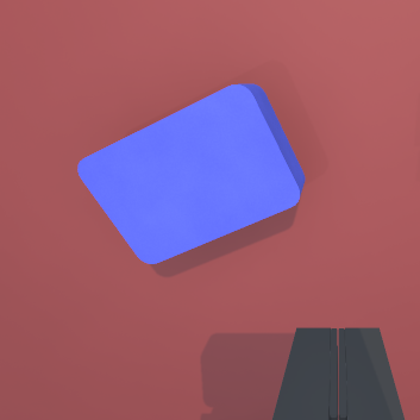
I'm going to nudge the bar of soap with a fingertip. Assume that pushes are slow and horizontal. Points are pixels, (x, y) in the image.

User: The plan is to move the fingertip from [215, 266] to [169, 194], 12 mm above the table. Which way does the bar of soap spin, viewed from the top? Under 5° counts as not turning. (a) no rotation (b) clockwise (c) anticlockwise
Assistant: b
